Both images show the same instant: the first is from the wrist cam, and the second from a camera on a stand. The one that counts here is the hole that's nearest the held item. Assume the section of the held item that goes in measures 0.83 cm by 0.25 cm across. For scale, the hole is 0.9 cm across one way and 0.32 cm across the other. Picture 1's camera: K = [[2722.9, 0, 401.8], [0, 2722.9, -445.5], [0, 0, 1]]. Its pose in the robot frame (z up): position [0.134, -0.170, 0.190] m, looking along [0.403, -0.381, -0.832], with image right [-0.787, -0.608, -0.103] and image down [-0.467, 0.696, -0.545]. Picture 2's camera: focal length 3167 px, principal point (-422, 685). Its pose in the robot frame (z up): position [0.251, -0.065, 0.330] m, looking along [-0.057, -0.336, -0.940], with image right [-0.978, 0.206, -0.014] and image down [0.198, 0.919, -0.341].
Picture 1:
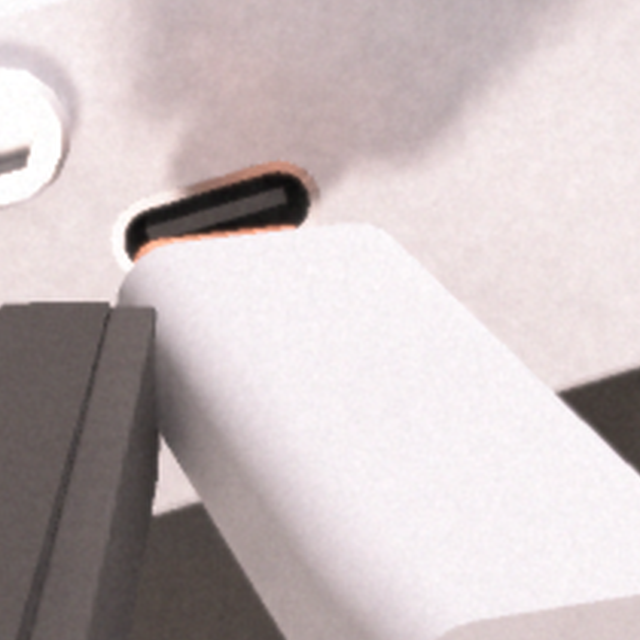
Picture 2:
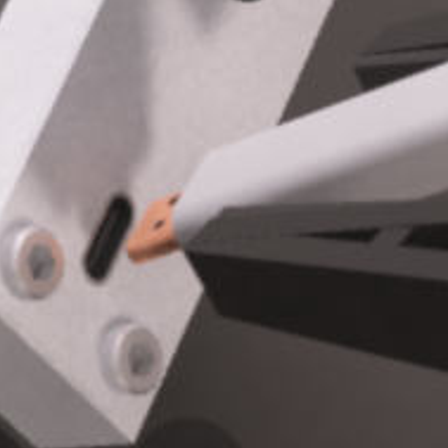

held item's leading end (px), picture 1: (221, 258)
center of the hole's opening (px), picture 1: (216, 221)
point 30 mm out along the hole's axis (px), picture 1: (242, 526)
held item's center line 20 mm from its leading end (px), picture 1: (348, 415)
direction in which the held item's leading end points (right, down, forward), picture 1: [-0.31, -0.05, 0.95]
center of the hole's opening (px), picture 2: (108, 238)
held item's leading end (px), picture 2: (144, 233)
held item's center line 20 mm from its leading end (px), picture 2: (328, 168)
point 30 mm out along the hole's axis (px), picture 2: (366, 201)
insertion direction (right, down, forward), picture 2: [-0.59, -0.01, 0.81]
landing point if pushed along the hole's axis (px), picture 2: (109, 238)
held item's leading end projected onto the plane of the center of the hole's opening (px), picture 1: (218, 223)
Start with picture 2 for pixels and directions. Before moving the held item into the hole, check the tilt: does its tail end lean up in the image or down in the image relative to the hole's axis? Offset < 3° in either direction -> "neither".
up
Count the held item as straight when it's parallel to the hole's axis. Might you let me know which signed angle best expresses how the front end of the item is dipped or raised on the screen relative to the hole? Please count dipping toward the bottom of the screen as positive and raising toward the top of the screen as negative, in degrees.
+10°
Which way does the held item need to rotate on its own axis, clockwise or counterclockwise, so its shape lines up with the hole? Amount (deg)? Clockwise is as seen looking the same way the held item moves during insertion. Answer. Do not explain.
15° counterclockwise
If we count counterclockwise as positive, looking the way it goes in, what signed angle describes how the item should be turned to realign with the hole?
15°
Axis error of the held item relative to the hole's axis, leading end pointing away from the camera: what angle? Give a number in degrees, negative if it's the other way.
-8
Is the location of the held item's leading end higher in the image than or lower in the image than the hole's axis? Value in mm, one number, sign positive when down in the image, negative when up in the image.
0.0
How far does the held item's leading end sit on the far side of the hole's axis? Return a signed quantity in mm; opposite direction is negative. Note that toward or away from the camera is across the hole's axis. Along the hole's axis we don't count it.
+0.1
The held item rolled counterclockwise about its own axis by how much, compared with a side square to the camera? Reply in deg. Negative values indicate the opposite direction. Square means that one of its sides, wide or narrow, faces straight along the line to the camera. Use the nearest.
+26
